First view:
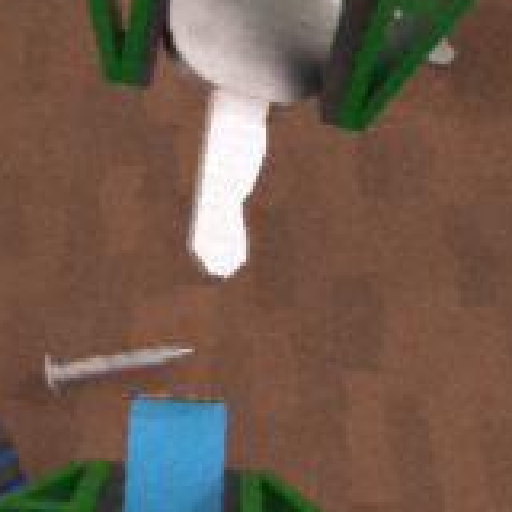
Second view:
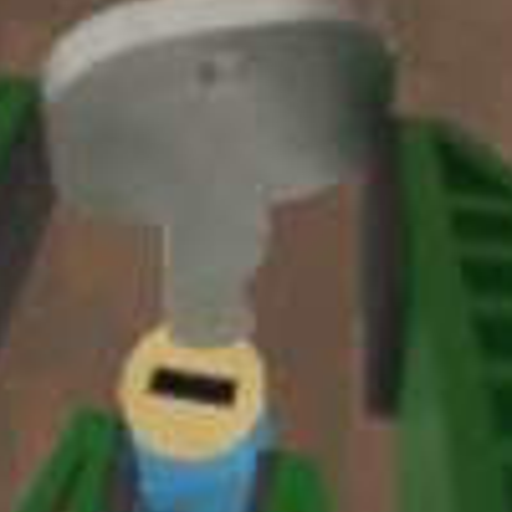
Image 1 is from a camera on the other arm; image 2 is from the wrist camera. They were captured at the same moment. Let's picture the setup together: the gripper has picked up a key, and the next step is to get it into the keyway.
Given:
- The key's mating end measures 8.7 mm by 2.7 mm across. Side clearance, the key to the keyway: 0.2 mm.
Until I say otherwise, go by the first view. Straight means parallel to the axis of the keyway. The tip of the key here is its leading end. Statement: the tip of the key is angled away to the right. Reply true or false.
false
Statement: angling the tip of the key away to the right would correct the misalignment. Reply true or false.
true
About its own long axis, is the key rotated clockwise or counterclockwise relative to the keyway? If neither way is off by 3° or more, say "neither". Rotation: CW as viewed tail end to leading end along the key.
counterclockwise
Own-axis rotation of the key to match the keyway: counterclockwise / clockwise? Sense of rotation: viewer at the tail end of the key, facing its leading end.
clockwise
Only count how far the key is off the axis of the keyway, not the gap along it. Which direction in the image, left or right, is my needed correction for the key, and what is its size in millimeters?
Left, 4 mm
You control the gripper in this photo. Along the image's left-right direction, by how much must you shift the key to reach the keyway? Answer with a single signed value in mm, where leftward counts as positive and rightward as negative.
+4 mm
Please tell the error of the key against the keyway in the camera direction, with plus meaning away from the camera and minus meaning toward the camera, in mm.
-2 mm
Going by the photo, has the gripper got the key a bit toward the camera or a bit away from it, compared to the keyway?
A bit toward the camera, 2 mm.
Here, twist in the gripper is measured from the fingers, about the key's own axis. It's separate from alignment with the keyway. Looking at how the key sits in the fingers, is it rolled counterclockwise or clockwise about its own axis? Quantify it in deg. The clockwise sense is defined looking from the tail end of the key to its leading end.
counterclockwise, 16°
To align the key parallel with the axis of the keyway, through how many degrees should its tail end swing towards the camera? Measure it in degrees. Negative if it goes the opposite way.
1
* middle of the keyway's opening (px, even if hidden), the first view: [179, 400]
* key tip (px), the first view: [215, 276]
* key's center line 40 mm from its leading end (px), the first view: [252, 15]
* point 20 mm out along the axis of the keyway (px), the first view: [187, 258]
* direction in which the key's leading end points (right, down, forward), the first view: [-0.14, 0.96, -0.25]
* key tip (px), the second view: [214, 335]
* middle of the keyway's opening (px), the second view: [192, 386]
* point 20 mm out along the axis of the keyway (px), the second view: [175, 297]
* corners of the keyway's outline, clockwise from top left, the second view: [153, 364], [239, 380], [233, 409], [146, 393]
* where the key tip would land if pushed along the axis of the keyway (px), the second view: [226, 411]
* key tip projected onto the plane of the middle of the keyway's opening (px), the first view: [208, 401]
